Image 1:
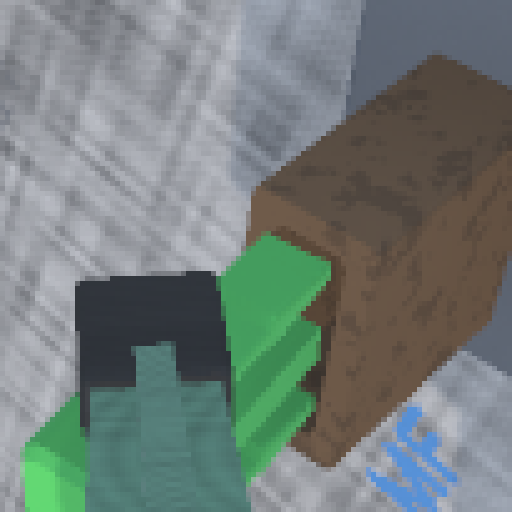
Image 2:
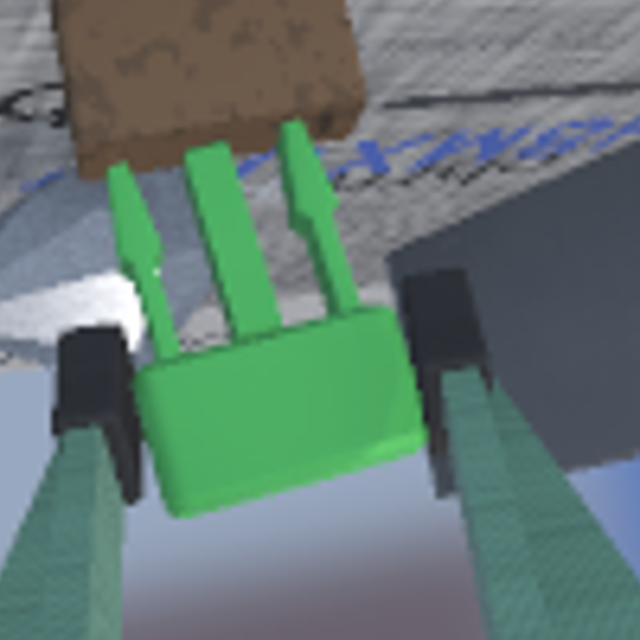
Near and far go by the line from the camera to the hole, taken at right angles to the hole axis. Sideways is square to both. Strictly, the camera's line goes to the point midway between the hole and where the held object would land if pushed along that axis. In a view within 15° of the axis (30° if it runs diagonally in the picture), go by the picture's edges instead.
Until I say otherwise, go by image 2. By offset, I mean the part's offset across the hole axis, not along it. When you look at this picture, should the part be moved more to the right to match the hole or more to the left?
right

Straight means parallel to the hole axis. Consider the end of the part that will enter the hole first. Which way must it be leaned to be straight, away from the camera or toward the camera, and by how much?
Toward the camera, 4°

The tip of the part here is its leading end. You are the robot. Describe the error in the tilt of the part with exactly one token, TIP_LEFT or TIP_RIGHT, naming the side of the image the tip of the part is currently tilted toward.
TIP_LEFT

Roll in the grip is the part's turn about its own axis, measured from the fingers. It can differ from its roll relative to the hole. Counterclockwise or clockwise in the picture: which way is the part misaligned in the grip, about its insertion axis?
clockwise

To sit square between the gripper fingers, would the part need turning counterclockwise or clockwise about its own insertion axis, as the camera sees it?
Counterclockwise
